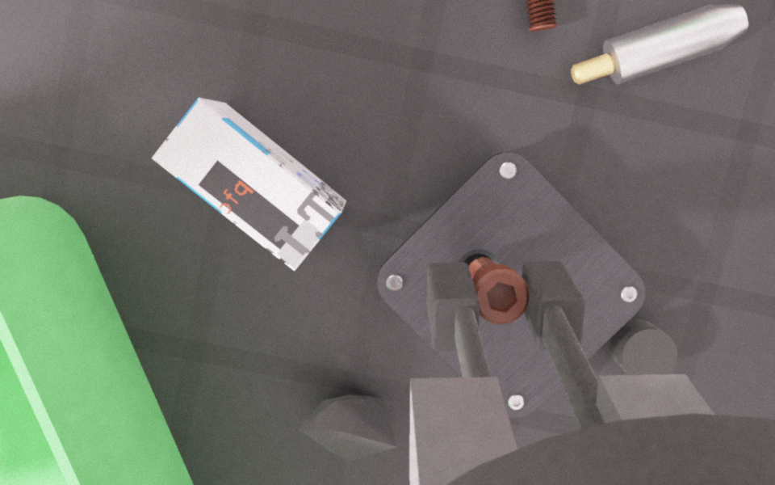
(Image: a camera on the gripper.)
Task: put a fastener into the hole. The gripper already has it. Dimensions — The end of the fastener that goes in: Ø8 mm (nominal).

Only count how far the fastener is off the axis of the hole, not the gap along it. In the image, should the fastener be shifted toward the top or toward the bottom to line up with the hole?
Toward the bottom
